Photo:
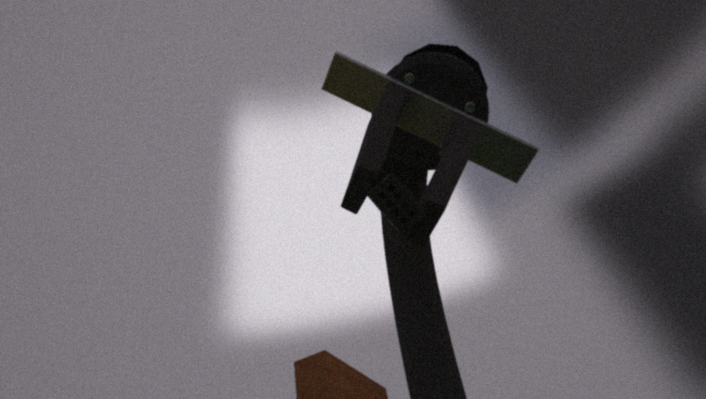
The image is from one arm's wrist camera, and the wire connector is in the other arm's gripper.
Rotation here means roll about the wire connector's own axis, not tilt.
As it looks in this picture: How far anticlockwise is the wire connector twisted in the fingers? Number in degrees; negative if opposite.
-24
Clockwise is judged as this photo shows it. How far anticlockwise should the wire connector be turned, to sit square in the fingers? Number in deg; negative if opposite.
24
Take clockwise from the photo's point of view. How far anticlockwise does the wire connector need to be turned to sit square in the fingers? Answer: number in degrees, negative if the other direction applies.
24
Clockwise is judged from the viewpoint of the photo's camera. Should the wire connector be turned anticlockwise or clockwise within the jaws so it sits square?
Anticlockwise
